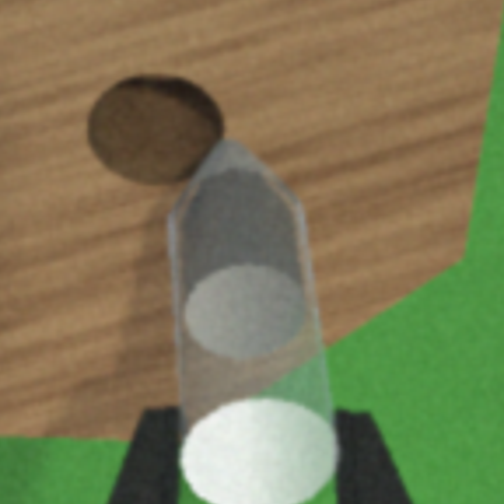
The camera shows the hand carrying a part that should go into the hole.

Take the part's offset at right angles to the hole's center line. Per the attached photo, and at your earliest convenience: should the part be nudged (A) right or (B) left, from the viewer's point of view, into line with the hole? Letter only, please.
B
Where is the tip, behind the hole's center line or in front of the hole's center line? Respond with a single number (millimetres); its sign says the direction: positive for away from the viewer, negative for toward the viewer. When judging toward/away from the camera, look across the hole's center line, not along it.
1.6
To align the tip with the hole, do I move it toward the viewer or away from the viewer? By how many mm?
toward, 1.6 mm
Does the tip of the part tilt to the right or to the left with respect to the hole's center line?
left
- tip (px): x=229, y=151
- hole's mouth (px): x=155, y=130
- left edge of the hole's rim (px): x=86, y=130
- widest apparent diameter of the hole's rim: 138 px
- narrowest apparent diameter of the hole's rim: 112 px
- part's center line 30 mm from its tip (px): x=252, y=381
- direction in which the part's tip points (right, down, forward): [-0.05, -0.55, 0.84]
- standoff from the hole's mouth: 1.2 mm
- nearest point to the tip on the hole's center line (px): x=155, y=138
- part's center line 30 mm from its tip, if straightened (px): x=235, y=381
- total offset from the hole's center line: 6.7 mm
